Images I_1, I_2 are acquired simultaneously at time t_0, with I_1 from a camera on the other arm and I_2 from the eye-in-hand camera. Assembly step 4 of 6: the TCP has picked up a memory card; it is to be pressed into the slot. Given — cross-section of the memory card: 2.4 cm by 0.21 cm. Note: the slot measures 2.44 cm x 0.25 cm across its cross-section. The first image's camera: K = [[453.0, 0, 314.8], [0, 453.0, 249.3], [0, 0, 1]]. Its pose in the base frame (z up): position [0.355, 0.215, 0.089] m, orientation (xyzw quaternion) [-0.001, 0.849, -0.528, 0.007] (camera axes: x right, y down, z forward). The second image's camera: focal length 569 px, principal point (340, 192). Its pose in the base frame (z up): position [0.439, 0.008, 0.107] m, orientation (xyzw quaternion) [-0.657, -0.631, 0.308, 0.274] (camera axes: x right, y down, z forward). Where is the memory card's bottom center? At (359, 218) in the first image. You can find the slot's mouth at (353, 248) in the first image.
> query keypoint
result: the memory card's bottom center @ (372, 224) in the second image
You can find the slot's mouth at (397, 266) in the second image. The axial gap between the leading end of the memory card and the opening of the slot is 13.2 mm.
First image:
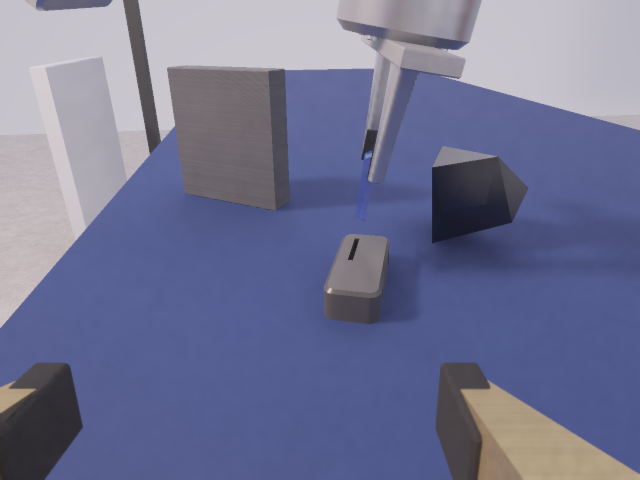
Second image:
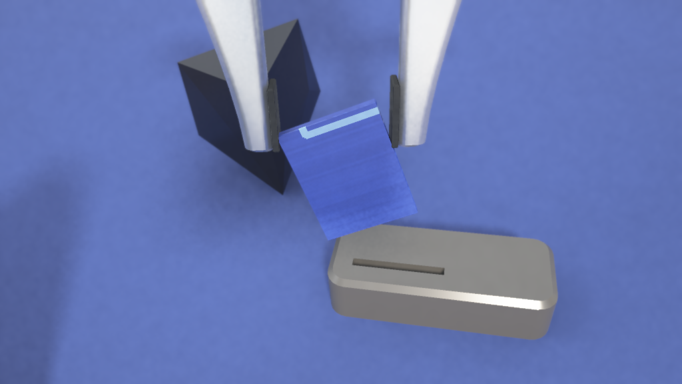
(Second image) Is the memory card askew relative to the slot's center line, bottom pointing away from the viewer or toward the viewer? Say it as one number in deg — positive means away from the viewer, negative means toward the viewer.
-8

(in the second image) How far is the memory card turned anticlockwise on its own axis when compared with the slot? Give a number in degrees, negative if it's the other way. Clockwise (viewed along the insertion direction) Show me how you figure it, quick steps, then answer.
Across its bottom, its midline runs from (328, 238) to (417, 210)
Matched to the slot, that would run from (329, 231) to (417, 217)
So it's rolled about 13° anticlockwise
Final answer: +13

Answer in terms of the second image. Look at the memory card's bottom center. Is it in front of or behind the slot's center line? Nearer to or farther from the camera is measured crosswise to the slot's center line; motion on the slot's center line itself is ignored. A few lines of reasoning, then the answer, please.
The second image: bottom at (372, 224), slot at (397, 266)
The first image: bottom at (359, 218), slot at (353, 248)
Let g be the gap along the axis, d the offset away from the second image's camera, and s the offset to the right in the second image
s ≈ -6.5 mm
In the second image it looks 10.3 mm out along the axis: 0.66 g + 0.75 d + 0.02 s = 10.3
In the first image it looks 14.7 mm out along the axis: 0.9 g + 0.01 d - 0.44 s = 14.7
Solving: g = 13.1 mm, d = 2.4 mm
Final answer: behind
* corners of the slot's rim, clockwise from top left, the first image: (354, 238), (359, 238), (352, 260), (347, 259)
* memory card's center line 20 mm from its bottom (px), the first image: (366, 177)
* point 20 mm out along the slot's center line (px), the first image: (355, 210)
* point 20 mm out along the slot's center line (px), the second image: (398, 211)
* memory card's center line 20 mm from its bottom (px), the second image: (344, 160)
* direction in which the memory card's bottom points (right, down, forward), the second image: [0.36, 0.79, 0.50]
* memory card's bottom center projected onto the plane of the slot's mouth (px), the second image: (373, 259)
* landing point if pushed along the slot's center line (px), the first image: (358, 243)
